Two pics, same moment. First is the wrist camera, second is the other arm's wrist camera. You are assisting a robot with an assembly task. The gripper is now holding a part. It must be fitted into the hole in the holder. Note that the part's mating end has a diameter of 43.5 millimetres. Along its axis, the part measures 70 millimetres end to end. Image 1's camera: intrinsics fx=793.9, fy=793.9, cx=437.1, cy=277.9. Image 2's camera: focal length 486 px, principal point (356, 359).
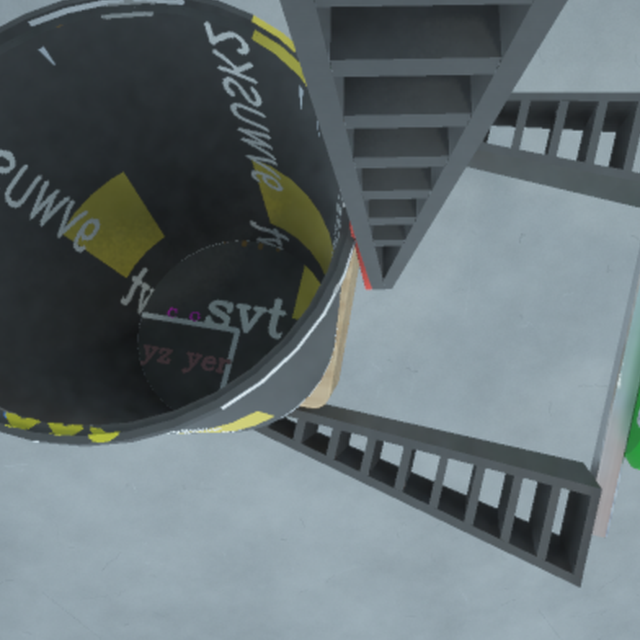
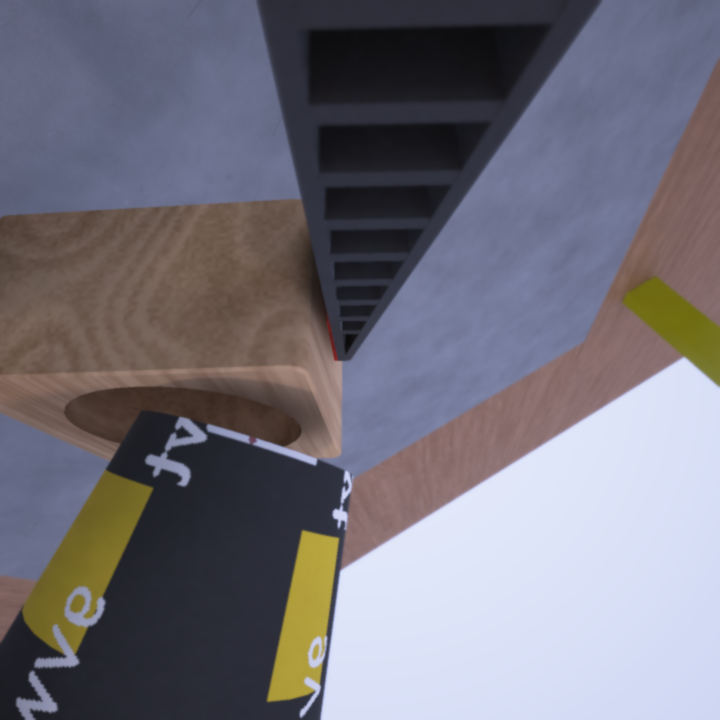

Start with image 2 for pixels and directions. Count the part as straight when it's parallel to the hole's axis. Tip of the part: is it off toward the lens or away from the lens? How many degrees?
Toward the lens, 12°

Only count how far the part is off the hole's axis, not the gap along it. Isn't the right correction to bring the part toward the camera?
No

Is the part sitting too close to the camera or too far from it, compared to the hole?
Too close

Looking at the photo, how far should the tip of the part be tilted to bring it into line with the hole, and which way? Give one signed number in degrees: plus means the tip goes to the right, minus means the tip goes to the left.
-13°

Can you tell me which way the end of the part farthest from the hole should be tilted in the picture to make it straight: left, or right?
Right

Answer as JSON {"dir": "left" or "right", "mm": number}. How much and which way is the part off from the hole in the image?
{"dir": "right", "mm": 12.7}

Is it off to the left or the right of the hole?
right
